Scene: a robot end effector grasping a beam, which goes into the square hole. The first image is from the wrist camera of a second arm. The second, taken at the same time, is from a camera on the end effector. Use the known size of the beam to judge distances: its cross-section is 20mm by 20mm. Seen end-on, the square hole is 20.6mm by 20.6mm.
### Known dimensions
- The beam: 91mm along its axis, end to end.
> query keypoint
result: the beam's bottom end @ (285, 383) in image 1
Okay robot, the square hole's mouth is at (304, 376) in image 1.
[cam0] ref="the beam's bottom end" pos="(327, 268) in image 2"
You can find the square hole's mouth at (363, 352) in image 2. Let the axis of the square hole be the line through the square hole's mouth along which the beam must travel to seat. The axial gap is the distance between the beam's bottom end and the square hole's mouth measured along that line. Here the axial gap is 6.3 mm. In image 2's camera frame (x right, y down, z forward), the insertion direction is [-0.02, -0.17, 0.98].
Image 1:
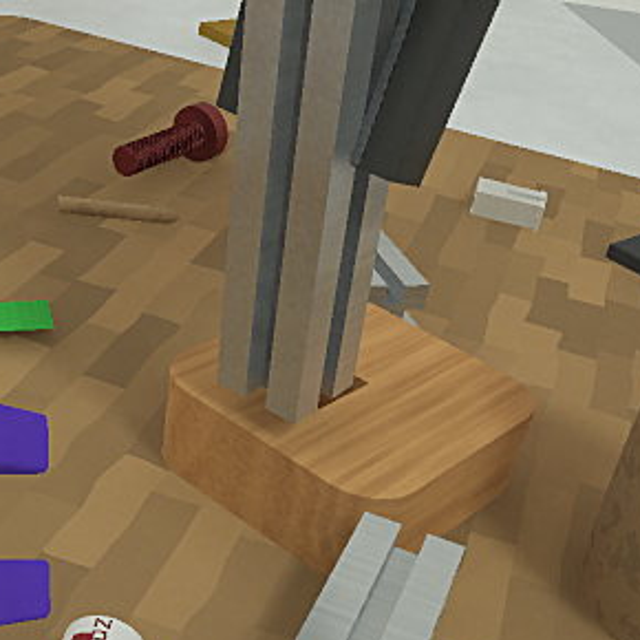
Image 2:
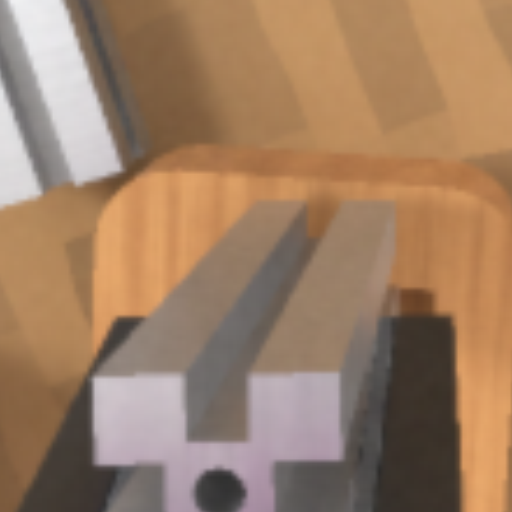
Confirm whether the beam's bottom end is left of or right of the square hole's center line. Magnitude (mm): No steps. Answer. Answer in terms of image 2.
left, 8.9 mm
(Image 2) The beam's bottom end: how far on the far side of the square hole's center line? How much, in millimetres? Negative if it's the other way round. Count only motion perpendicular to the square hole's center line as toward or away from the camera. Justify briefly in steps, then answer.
Image 2: leading end at (327, 268), square hole at (363, 352)
Image 1: leading end at (285, 383), square hole at (304, 376)
Let g be the gap along the axis, d the offset away from image 2's camera, and s the offset to the right in image 2
s ≈ -8.9 mm
In image 2 it looks -10.3 mm out along the axis: 0.32 g + 0.94 d + 0.06 s = -10.3
In image 1 it looks -2.1 mm out along the axis: 0.86 g + 0.33 d + 0.38 s = -2.1
Solving: g = 6.3 mm, d = -12.5 mm
Answer: -12.5
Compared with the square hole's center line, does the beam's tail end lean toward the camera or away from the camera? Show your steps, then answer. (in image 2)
If it were straight, the beam would be seen about 16° from end-on
It's seen about 13° from end-on
Its tail end leans 16 - 13 = 3° toward the camera, so its leading end points away from the camera
Answer: toward
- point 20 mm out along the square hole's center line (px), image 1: (321, 294)
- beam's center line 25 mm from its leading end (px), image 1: (299, 272)
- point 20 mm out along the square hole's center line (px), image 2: (351, 398)
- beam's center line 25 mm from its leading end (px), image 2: (308, 307)
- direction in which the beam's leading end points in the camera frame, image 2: [-0.03, -0.11, 0.99]
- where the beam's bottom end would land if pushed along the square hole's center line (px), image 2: (331, 257)
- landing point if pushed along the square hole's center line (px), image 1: (280, 409)
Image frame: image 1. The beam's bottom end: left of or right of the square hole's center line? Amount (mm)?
left, 3.8 mm
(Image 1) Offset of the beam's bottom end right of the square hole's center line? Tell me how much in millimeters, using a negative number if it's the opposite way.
-3.8
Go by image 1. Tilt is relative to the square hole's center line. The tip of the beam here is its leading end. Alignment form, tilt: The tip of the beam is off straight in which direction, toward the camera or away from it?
The tip is off straight by 3° away from the camera.
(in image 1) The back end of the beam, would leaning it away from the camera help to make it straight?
Yes
